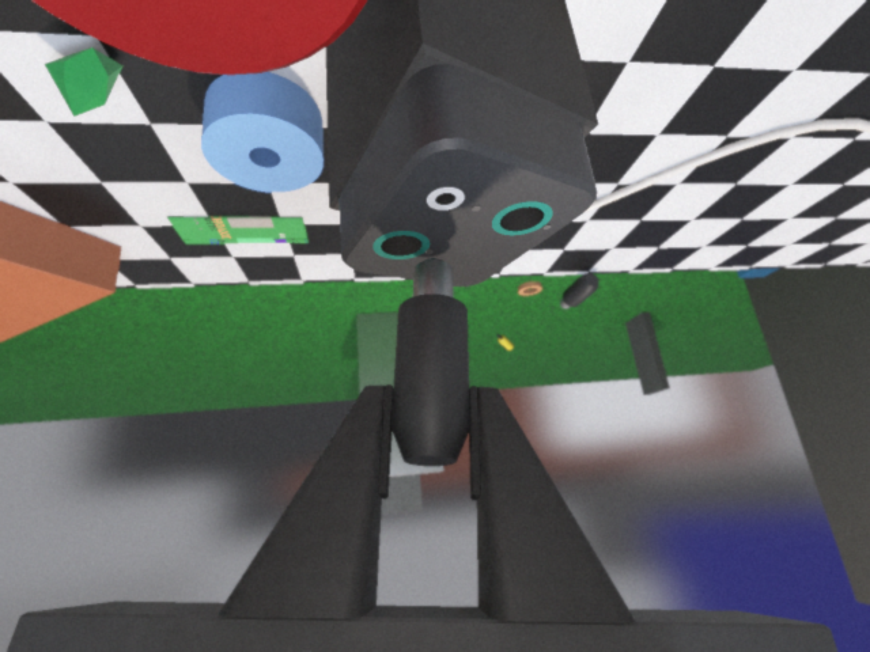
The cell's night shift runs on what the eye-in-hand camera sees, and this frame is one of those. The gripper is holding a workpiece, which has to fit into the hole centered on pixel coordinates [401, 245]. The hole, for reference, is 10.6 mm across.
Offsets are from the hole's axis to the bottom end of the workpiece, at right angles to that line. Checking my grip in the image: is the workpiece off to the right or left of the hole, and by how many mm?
Right, 7.8 mm
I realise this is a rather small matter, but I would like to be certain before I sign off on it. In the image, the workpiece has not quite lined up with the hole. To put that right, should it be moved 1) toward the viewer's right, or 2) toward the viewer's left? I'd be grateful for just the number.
2
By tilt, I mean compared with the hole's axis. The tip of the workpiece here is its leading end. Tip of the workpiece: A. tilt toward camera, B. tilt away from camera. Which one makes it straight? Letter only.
A
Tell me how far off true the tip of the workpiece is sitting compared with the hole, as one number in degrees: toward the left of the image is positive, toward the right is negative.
-6°
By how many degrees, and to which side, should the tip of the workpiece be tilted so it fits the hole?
6° to the left
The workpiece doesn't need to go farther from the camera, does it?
No, it doesn't.
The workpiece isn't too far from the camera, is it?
Yes, it is.
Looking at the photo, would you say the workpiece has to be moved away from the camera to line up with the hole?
No
